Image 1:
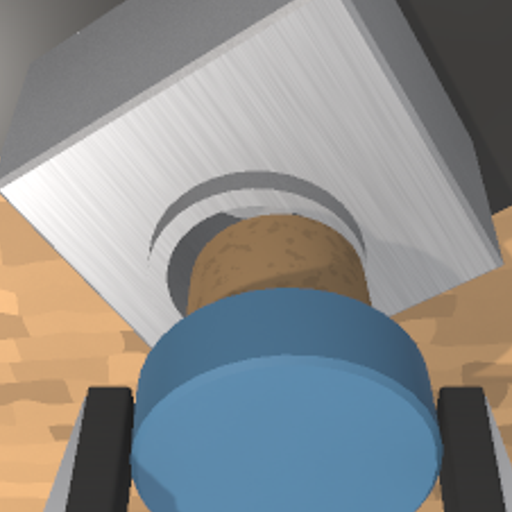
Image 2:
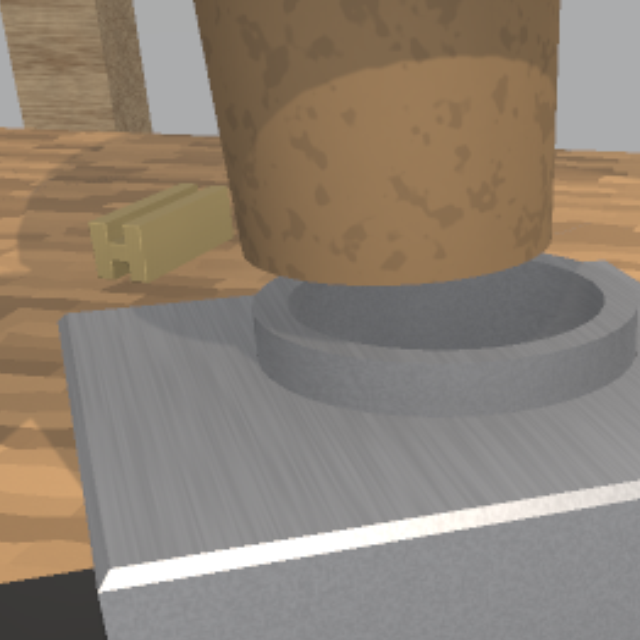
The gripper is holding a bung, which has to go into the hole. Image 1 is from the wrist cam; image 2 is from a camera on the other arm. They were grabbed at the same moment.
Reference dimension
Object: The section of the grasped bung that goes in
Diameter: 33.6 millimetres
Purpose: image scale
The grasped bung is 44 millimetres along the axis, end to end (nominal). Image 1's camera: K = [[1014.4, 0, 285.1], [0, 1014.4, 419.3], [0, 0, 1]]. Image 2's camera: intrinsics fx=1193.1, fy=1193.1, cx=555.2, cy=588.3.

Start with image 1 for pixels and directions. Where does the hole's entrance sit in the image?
[257, 282]
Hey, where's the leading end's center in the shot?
[277, 286]
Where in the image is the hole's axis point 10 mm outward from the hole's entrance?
[257, 317]
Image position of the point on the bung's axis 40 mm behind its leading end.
[286, 452]
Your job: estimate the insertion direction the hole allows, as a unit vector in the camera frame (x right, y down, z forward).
[-0.01, -0.73, 0.68]
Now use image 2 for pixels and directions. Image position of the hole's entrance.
[447, 296]
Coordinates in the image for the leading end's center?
[398, 240]
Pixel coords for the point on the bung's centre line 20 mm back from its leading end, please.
[382, 26]
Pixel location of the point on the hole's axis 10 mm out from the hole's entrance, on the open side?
[444, 202]
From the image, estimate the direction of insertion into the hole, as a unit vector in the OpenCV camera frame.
[-0.01, 0.86, 0.51]
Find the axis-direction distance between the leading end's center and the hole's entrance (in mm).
7.0 mm
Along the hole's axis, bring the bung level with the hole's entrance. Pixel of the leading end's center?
[402, 307]
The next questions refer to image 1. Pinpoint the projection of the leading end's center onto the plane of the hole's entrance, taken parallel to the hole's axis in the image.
[277, 262]
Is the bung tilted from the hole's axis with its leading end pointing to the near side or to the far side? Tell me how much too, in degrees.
0°
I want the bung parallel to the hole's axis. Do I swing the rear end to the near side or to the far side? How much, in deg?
0°
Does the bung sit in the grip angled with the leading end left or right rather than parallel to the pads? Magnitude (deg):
left, 2°
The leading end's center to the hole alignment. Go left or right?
left
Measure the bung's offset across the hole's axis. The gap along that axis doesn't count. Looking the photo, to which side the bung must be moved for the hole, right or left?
Left
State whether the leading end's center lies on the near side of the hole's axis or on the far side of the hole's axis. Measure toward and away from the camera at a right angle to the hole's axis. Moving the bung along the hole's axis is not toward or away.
near side
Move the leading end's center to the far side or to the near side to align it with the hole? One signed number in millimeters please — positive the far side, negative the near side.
4.6
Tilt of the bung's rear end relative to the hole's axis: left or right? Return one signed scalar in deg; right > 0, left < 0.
1
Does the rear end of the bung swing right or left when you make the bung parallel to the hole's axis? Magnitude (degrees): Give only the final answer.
left, 1°
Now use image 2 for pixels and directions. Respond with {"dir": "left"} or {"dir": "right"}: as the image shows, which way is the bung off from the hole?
{"dir": "left"}
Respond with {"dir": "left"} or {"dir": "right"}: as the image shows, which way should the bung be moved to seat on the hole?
{"dir": "right"}
